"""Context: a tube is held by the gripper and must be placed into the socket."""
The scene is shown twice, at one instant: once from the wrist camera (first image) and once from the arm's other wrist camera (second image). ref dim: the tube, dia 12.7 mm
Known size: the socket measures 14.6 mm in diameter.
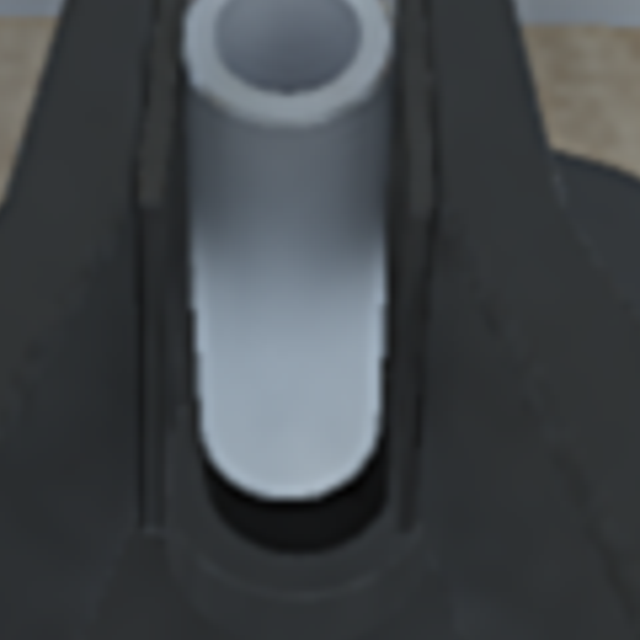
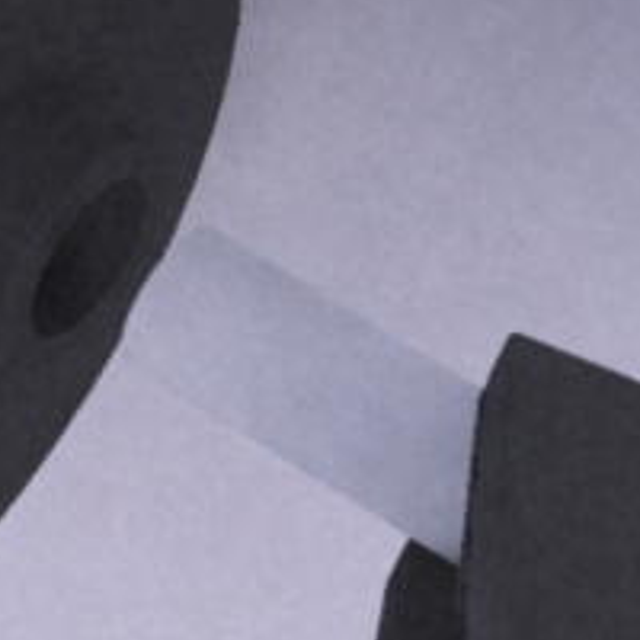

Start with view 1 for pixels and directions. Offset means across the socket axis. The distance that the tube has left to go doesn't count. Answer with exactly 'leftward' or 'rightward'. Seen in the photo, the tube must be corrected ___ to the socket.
rightward
